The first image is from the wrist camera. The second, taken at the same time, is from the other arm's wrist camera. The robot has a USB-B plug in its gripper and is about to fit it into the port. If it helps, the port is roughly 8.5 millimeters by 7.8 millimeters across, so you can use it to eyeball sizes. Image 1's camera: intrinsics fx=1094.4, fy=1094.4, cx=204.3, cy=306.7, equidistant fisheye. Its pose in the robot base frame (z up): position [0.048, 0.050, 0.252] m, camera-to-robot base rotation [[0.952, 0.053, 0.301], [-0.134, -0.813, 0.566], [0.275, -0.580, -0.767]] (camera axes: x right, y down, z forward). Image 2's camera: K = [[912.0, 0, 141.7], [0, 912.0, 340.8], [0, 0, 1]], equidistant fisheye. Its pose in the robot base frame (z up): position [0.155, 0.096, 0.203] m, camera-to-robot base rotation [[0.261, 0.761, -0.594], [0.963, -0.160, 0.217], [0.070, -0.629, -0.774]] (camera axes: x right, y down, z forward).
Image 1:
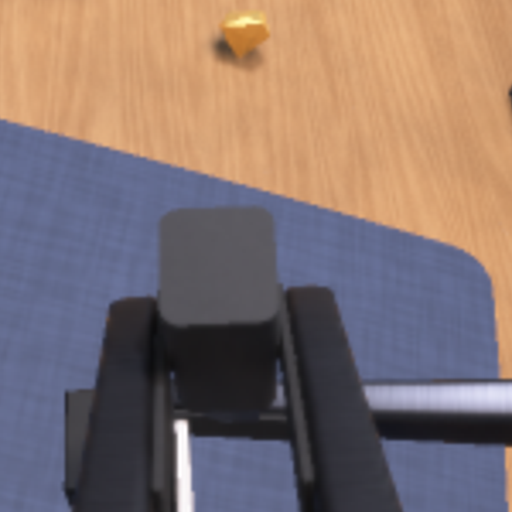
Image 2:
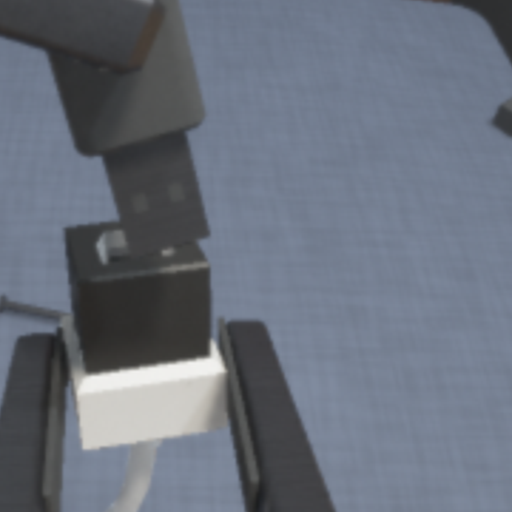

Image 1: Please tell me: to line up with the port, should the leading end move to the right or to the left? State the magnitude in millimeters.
15 mm left
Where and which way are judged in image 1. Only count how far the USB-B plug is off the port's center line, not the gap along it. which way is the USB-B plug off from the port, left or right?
right
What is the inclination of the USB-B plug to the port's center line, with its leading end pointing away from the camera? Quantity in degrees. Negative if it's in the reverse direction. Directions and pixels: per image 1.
11
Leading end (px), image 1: [228, 392]
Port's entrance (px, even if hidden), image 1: [117, 436]
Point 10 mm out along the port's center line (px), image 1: [108, 401]
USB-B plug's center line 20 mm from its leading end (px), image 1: [224, 339]
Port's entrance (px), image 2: [133, 243]
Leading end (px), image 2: [165, 233]
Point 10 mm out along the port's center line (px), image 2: [128, 165]
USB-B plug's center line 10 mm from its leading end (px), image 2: [141, 143]
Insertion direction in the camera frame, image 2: [0.05, 0.84, 0.55]
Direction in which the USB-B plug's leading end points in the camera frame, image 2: [0.24, 0.80, 0.55]
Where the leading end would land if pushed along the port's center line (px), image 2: [168, 305]
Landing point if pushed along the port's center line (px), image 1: [230, 422]
